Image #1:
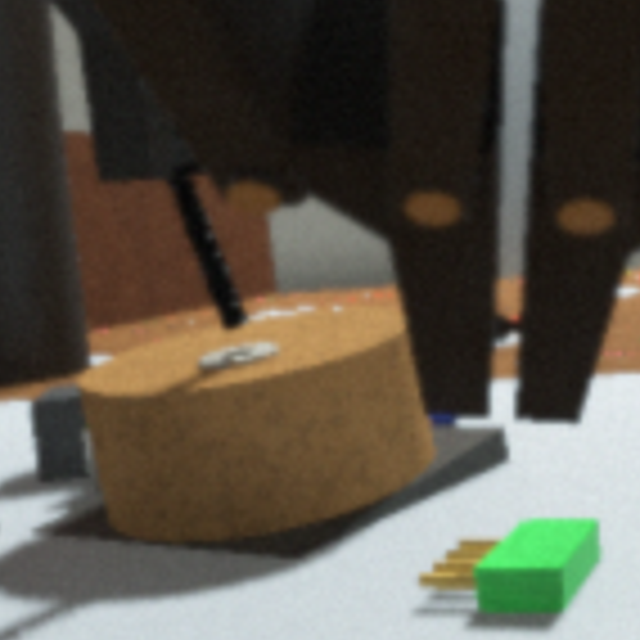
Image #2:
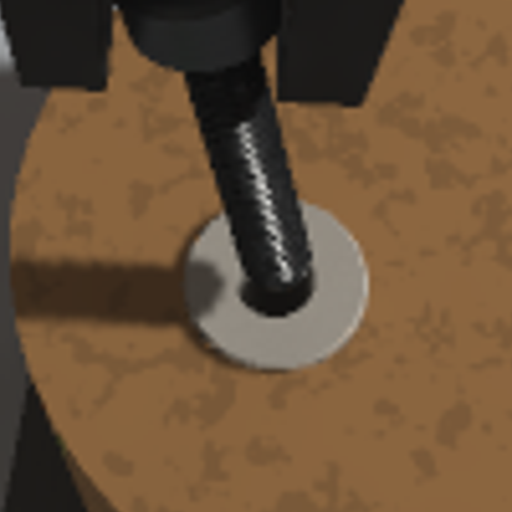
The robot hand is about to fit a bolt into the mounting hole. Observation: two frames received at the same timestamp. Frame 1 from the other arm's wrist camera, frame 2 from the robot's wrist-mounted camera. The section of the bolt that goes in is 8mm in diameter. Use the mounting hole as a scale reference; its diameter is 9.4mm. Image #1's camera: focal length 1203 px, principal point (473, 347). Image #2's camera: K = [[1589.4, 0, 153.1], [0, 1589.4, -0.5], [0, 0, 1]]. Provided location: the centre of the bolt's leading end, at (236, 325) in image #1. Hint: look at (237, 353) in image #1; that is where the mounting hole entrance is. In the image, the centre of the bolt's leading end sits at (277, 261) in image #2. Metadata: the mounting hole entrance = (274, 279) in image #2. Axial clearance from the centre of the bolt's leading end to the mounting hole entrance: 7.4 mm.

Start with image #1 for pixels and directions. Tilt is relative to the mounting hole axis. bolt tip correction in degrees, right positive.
-10
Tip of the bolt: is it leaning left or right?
Right.
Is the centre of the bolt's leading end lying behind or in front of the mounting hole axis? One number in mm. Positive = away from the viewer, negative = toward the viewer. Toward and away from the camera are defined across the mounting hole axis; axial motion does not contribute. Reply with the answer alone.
-0.4
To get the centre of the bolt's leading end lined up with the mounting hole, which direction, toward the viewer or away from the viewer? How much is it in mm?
away, 0.4 mm
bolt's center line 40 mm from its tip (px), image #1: (181, 184)
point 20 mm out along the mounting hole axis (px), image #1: (223, 280)
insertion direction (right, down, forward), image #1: [0.15, 0.97, 0.21]
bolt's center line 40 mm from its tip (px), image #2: (215, 40)
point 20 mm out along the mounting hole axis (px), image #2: (271, 202)
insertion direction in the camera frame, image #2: [0.08, 0.55, 0.83]
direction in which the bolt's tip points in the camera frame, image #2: [0.20, 0.64, 0.75]
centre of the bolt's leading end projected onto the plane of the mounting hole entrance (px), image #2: (278, 288)
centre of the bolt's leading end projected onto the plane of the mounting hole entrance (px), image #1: (242, 352)
